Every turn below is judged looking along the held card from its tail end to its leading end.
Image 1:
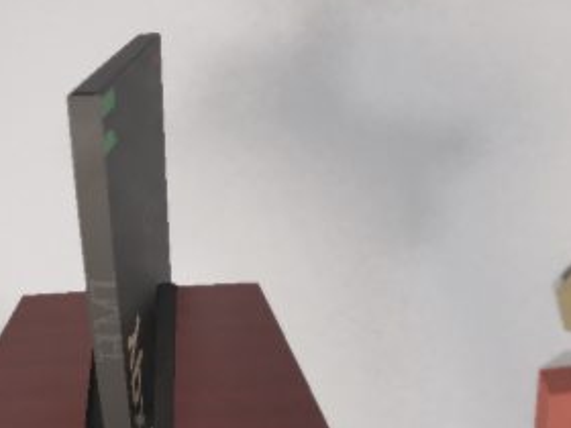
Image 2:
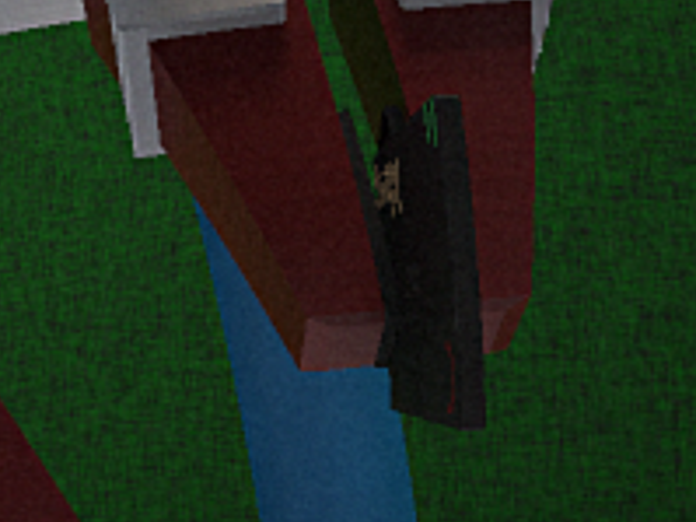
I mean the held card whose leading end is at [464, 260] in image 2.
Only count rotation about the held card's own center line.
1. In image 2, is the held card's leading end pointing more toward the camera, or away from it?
Toward

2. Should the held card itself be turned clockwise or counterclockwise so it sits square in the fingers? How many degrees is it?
4.2° clockwise
